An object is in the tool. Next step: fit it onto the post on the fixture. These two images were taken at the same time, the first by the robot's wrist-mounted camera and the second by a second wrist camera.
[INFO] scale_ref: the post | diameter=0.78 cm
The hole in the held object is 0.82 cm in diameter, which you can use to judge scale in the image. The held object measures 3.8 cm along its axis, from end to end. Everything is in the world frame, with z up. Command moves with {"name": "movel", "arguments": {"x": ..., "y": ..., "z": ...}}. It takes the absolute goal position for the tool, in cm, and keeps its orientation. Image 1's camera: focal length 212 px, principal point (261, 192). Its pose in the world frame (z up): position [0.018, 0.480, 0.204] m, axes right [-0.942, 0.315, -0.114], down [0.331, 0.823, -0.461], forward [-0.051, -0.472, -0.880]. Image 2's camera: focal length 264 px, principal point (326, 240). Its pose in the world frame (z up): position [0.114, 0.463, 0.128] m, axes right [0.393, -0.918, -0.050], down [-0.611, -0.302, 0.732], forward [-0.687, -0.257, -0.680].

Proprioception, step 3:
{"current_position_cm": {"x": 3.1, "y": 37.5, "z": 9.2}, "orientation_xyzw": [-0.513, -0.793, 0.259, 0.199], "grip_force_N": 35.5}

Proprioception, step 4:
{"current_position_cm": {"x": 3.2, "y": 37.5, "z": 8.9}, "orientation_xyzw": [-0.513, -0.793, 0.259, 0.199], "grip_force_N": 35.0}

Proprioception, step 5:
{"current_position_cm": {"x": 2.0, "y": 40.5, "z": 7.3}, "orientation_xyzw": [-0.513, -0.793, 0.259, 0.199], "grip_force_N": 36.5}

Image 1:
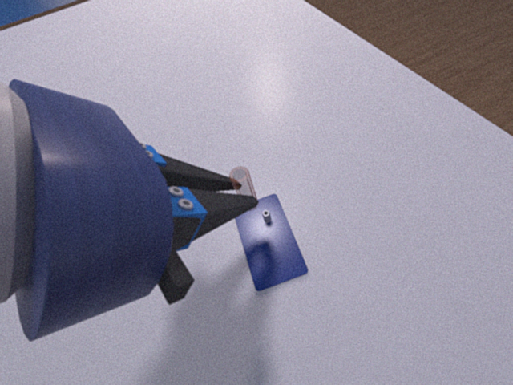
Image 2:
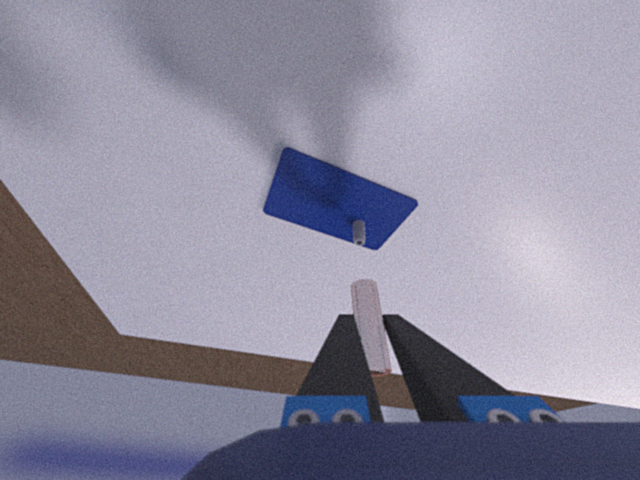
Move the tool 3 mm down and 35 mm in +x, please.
{"name": "movel", "arguments": {"x": 5.5, "y": 40.5, "z": 7.0}}
